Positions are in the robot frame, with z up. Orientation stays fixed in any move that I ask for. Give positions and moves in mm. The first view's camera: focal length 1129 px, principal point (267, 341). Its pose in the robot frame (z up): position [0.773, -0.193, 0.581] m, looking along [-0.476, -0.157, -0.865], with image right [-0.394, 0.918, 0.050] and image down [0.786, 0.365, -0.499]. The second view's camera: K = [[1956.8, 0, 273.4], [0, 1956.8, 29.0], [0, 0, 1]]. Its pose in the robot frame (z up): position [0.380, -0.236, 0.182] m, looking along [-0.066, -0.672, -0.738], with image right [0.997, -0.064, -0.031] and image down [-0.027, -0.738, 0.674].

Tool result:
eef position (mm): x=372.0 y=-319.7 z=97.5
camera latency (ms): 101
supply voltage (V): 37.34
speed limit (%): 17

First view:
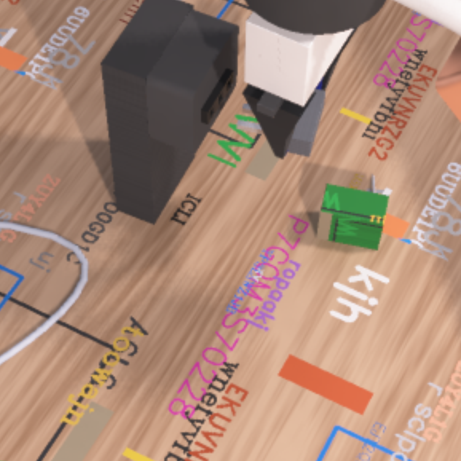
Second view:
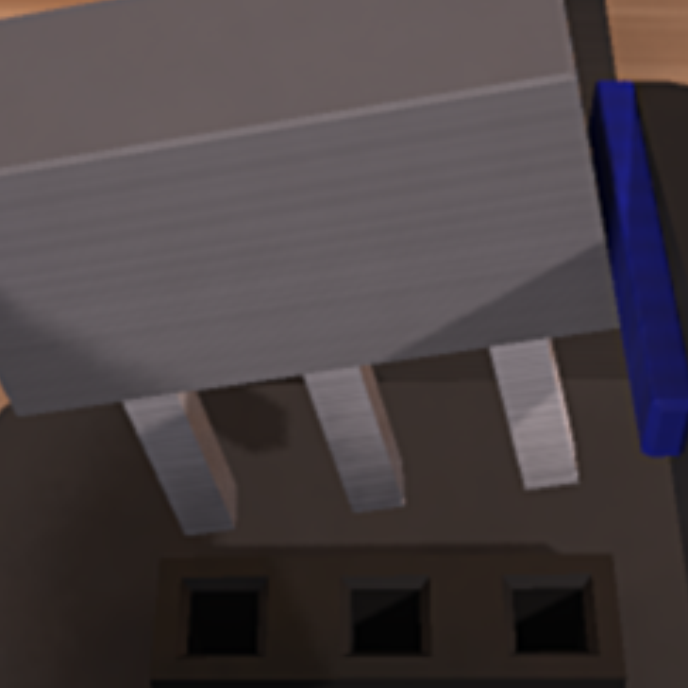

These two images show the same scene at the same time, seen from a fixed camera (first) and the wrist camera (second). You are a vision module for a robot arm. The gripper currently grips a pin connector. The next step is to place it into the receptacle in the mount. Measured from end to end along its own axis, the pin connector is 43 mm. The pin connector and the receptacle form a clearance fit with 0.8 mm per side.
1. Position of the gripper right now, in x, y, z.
x=372.0 y=-319.7 z=97.5
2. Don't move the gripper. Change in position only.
x=0.0 y=0.0 z=0.0
